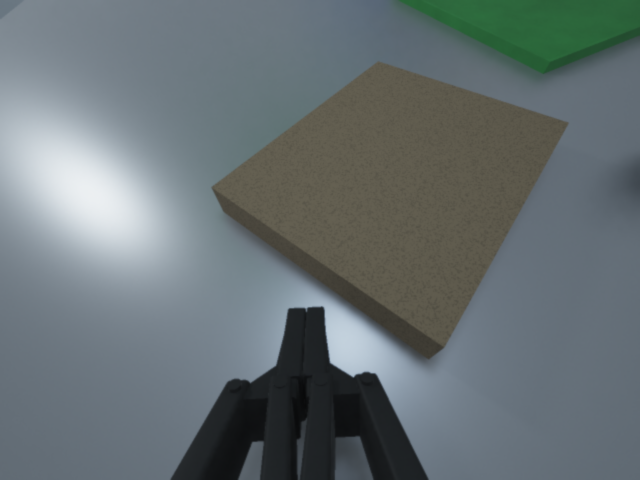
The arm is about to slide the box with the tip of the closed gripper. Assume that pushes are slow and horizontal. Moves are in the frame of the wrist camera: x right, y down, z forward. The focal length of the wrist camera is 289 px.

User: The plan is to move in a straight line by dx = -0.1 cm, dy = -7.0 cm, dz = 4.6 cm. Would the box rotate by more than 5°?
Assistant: Yes.

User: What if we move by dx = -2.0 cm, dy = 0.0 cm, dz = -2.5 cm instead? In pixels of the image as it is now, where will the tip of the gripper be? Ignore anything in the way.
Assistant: (256, 345)

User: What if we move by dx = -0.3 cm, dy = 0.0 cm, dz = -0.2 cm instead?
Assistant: (300, 327)

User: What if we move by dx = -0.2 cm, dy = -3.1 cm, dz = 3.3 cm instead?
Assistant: (306, 257)
